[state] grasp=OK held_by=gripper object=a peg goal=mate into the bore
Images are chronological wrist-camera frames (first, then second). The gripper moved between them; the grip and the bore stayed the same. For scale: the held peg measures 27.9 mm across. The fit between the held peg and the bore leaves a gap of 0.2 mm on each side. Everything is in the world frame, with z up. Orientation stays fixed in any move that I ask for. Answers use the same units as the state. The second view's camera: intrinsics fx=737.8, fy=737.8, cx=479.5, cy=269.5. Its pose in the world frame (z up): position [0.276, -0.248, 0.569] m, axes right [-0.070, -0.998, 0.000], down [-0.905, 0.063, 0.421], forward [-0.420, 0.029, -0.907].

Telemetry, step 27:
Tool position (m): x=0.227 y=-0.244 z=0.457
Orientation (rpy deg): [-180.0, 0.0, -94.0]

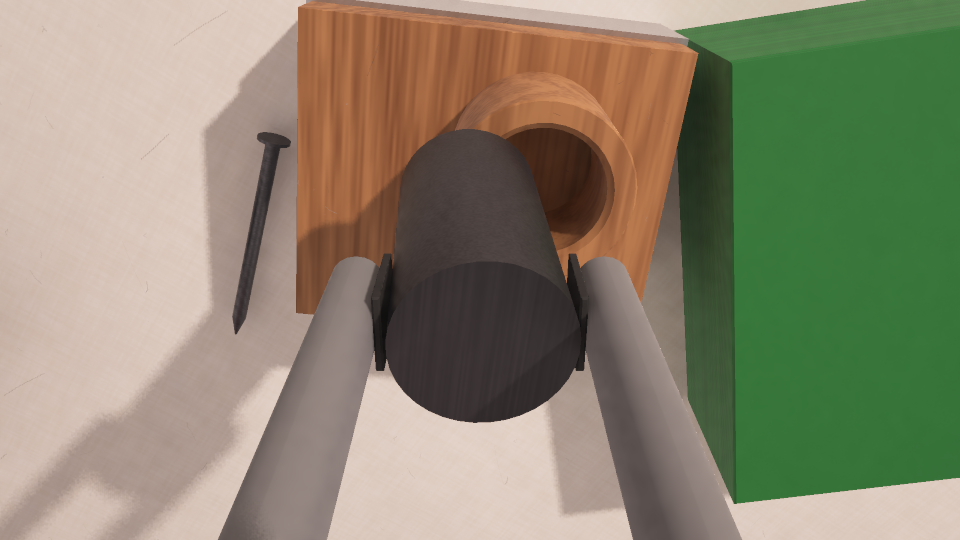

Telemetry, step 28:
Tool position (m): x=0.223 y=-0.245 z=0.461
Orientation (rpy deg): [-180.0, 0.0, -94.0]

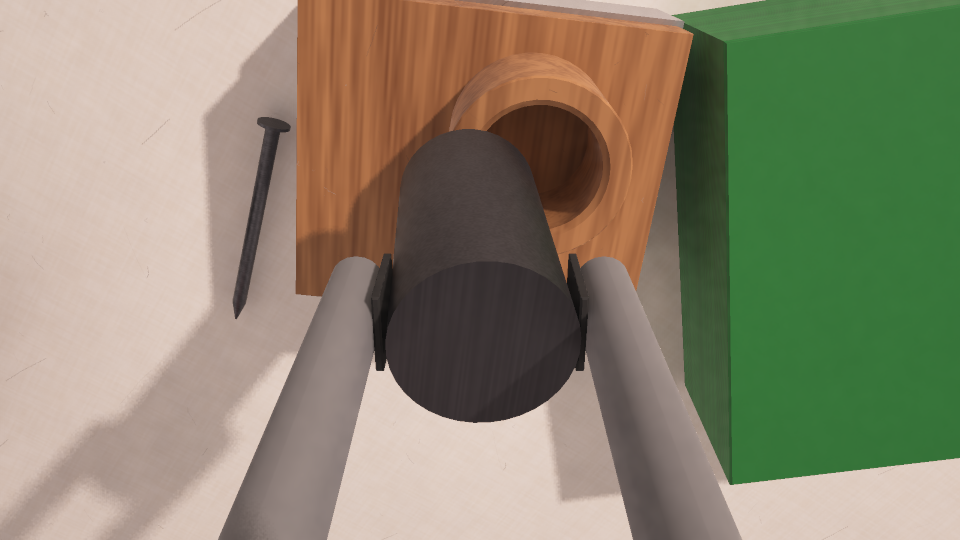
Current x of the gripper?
0.223
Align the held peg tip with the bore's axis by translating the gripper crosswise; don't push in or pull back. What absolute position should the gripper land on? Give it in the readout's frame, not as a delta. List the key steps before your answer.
Now at x=0.223 y=-0.245 z=0.461
Move by x=0.001 y=-0.015 z=0.000
x: 0.223 + 0.001 = 0.224
y: -0.245 - 0.015 = -0.260
z: 0.461 + 0.000 = 0.461
So: x=0.224 y=-0.260 z=0.461
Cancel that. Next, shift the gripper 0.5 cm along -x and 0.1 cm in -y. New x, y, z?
x=0.218 y=-0.246 z=0.461
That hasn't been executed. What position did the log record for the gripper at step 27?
x=0.227 y=-0.244 z=0.457
